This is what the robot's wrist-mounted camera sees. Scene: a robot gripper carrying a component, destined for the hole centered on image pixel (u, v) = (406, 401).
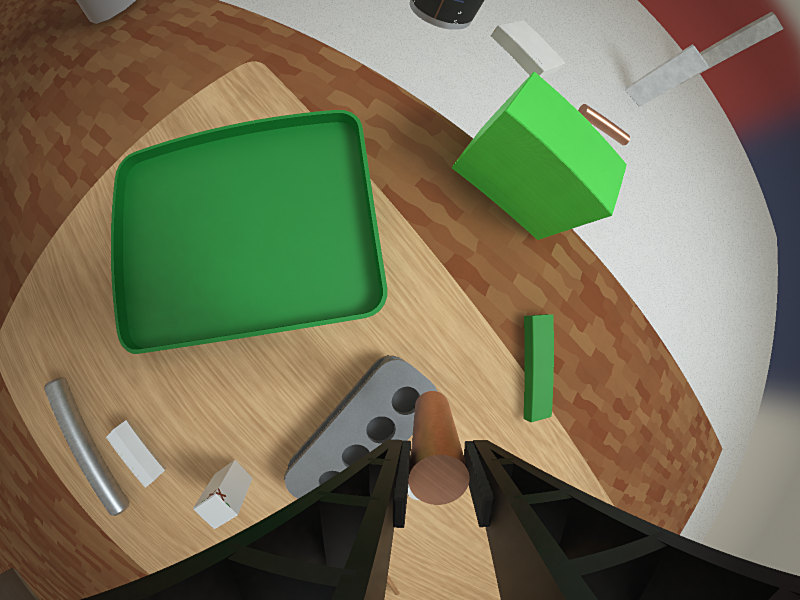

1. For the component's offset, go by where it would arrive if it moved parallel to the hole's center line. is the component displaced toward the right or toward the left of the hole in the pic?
toward the right
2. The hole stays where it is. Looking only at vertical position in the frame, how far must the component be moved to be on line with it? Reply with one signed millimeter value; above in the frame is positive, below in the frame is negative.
-8 mm
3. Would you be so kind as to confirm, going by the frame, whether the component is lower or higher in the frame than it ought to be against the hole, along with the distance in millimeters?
Higher, 8 mm
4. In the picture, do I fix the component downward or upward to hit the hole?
Fix it downward in the picture.
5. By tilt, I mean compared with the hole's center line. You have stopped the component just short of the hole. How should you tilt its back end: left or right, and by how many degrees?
Right, 17°
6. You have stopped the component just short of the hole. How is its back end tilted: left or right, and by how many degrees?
Left, 17°
